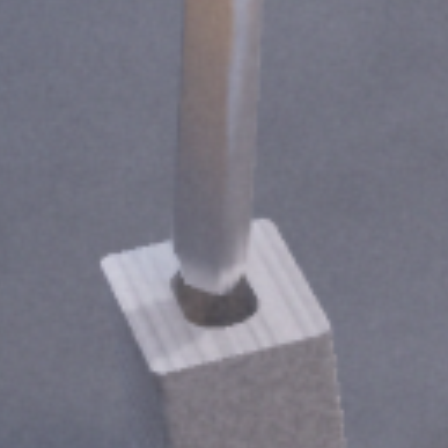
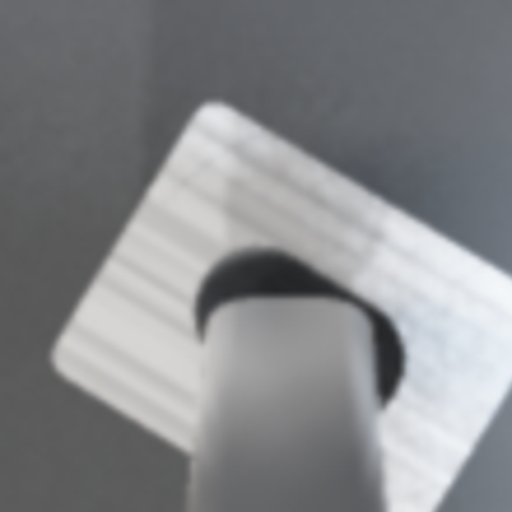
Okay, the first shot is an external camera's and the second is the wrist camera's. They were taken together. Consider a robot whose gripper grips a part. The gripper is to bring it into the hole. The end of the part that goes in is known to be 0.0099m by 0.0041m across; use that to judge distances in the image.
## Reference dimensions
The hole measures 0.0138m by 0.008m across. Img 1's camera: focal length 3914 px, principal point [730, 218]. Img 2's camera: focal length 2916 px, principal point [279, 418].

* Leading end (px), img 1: [208, 286]
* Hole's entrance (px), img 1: [213, 293]
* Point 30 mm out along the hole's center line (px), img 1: [178, 47]
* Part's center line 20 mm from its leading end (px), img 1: [217, 103]
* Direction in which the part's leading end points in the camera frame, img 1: [-0.08, 0.96, 0.27]
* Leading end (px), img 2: [288, 316]
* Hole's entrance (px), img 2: [299, 335]
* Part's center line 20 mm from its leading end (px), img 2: [288, 417]
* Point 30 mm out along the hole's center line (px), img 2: [263, 323]
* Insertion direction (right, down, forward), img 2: [0.07, -0.01, 1.00]
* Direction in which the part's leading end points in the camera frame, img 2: [0.00, -0.31, 0.95]
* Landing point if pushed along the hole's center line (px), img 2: [290, 317]
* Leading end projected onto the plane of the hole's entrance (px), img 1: [210, 300]

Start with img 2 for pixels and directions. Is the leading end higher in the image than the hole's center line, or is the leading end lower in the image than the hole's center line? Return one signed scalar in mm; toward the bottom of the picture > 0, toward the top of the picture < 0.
-1.1

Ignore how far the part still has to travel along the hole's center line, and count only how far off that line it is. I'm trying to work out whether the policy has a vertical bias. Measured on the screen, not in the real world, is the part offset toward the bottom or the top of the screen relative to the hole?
Top

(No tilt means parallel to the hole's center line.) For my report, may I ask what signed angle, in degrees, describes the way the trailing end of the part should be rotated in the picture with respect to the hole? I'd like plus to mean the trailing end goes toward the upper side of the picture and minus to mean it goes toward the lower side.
+17°

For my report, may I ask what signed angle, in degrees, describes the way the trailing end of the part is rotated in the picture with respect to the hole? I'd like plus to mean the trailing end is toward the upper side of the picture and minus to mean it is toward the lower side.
-17°

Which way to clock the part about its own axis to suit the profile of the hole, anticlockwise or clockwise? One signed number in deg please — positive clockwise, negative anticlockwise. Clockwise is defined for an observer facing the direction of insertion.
31

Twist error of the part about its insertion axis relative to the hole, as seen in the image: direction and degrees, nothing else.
counterclockwise 31°

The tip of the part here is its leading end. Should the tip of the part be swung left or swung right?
It should be swung right.

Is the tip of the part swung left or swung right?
It's swung left.
